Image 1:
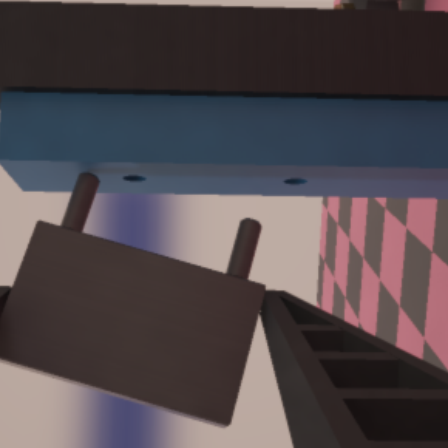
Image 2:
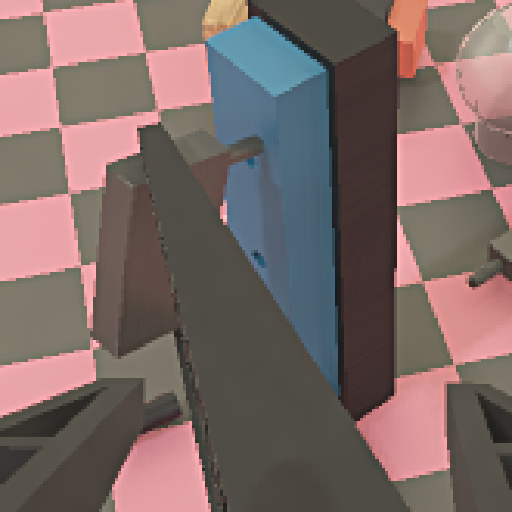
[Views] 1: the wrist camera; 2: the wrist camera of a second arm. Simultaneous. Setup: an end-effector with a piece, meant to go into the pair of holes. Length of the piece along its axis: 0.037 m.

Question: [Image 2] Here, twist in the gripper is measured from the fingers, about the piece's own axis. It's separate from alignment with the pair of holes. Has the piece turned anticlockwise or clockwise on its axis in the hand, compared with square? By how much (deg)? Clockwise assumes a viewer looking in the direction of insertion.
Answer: 1.3 degrees clockwise
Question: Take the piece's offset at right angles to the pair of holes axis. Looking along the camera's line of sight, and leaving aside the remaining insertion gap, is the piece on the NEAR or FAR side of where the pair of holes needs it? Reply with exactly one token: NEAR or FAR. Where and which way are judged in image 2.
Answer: NEAR
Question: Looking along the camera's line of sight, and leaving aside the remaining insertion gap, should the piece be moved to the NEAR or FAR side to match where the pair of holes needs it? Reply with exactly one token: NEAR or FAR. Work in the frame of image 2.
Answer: FAR
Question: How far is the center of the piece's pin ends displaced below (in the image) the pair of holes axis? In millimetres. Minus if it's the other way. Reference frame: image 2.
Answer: -1.7
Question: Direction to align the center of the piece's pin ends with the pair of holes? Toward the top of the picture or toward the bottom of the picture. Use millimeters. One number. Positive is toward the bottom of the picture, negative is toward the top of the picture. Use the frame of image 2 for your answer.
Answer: 1.7
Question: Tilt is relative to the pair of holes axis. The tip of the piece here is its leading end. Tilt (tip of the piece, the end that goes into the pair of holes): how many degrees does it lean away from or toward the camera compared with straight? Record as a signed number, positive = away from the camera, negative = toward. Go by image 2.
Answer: 15.9°
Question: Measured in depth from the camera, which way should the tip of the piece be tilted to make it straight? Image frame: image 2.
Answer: Toward the camera
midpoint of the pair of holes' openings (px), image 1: [215, 180]
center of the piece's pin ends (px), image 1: [170, 198]
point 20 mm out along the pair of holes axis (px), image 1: [214, 281]
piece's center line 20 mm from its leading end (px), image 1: [139, 298]
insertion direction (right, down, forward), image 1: [0.01, -0.97, 0.23]
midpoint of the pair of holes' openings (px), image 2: [254, 210]
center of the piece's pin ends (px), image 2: [247, 206]
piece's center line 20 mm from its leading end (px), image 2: [176, 237]
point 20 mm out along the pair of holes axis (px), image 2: [180, 253]
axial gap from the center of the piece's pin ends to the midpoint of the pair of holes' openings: 5.1 mm
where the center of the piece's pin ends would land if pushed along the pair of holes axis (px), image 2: [266, 195]
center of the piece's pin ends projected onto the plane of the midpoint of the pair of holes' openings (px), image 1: [171, 172]
